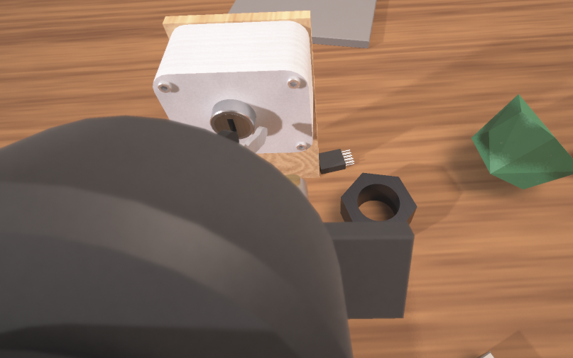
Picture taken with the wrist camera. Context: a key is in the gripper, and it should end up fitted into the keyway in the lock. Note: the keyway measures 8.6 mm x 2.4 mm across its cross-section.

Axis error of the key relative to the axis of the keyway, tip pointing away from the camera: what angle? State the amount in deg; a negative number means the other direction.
+24.5
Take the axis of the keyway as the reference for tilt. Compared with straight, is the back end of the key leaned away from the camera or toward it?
Toward the camera
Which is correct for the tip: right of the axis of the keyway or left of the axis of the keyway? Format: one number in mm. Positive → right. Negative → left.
+13
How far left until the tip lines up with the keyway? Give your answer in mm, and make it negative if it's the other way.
+13
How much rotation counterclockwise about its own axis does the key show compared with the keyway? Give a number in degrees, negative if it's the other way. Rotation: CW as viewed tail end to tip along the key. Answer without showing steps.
-4.2
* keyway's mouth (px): [232, 126]
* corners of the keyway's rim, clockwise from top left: [226, 119], [232, 118], [237, 133], [231, 133]
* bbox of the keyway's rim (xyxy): [226, 118, 237, 133]
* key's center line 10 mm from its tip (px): [255, 140]
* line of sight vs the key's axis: 30.1°
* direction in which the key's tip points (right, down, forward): [0.23, -0.43, 0.87]
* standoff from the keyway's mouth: 1 mm
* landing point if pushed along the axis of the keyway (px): [264, 129]
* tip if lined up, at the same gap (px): [232, 128]
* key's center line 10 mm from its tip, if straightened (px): [262, 150]
